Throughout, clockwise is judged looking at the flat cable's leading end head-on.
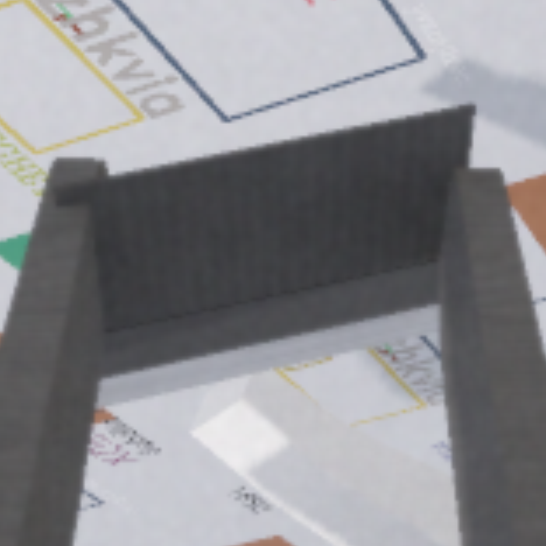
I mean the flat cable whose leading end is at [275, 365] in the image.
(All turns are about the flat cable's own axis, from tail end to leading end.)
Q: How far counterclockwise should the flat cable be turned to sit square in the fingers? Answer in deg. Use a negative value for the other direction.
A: 15

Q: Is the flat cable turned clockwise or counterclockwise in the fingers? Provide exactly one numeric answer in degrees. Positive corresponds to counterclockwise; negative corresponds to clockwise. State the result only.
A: -15
